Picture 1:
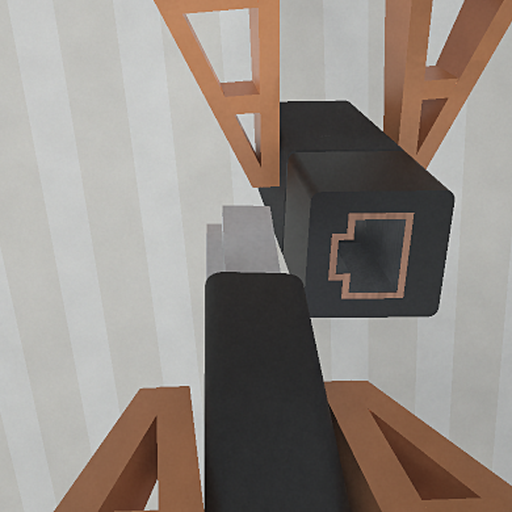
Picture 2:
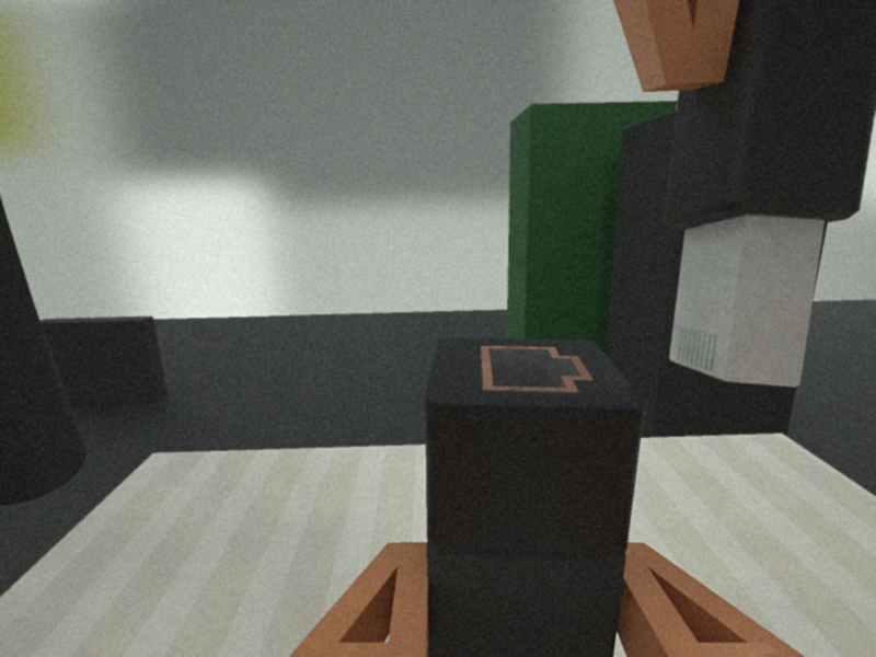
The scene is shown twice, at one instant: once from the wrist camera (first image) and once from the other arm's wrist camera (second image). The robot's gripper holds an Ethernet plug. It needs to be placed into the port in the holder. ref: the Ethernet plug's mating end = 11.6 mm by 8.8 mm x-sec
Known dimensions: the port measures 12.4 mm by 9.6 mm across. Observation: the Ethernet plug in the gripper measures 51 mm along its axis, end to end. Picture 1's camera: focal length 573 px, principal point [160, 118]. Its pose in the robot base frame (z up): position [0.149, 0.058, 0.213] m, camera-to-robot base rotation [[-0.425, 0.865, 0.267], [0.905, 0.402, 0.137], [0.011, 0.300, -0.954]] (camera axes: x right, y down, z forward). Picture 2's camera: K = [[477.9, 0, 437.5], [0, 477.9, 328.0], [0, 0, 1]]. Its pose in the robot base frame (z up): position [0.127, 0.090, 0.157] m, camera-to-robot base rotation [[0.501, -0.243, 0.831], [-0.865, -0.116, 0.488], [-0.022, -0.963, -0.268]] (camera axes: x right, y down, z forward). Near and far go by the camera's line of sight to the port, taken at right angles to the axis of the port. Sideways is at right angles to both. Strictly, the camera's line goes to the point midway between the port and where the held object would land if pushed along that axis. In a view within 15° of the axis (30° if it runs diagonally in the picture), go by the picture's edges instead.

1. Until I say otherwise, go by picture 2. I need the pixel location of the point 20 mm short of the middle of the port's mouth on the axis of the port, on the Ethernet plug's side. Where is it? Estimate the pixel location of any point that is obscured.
[532, 182]
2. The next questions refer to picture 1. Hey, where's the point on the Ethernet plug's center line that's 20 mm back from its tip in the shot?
[254, 350]
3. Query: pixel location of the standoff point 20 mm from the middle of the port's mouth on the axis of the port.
[437, 347]
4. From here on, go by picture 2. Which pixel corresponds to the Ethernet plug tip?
[726, 372]
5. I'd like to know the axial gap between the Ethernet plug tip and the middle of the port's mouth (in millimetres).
1.3
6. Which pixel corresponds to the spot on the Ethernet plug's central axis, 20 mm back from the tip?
[753, 171]
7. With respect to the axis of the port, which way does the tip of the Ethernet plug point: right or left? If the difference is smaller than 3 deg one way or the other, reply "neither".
neither
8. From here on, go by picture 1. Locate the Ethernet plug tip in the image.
[244, 237]
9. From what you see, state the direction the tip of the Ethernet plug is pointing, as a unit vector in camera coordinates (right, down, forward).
[0.07, -0.47, 0.88]
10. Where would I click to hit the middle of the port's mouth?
[376, 256]
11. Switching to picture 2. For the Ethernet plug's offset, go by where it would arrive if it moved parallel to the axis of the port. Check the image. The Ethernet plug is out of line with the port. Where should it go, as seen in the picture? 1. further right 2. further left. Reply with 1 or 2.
2
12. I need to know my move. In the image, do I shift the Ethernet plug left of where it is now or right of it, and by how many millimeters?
Left of it, 20.3 mm
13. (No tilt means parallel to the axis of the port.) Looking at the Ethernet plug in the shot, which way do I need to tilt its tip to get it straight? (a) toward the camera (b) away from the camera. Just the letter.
b
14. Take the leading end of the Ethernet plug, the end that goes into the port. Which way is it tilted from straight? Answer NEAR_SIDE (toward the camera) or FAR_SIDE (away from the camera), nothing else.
NEAR_SIDE
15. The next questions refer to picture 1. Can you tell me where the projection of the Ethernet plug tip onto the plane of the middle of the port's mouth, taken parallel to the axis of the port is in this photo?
[243, 232]
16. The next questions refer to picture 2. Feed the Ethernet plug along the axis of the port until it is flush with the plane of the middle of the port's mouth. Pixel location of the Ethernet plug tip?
[724, 384]
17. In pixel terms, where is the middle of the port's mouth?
[523, 366]
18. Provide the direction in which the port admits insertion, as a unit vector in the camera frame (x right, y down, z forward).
[0.00, 0.96, 0.27]
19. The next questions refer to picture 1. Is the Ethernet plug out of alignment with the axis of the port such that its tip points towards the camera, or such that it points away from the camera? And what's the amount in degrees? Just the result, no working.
8 deg towards
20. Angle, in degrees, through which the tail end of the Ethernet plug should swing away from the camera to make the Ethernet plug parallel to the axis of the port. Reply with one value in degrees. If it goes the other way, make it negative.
-8
